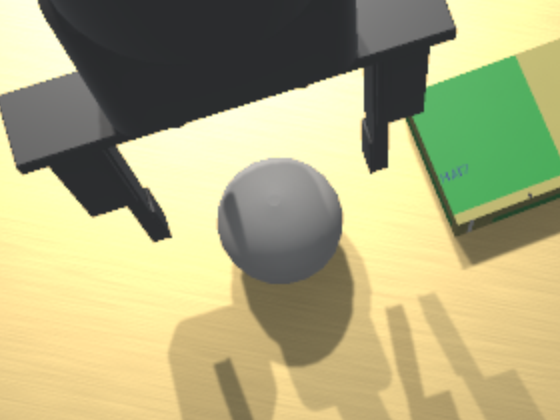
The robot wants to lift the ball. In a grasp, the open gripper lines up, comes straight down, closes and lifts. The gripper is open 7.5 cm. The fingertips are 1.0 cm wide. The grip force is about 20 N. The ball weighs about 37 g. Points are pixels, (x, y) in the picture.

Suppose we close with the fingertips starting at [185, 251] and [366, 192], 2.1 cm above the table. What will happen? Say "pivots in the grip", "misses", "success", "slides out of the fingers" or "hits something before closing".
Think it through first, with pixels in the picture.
Way in: clear.
The fingers overlap it by 2.8 cm from their tips.
Width at the pads: 4.8 cm
Once gripped, the pads press on it head-on.
Weight: about 37 g
Center of mass: [280, 221], 0.2 cm horizontally from the middle of where it's gripped
The pads can hold that.
Answer: success
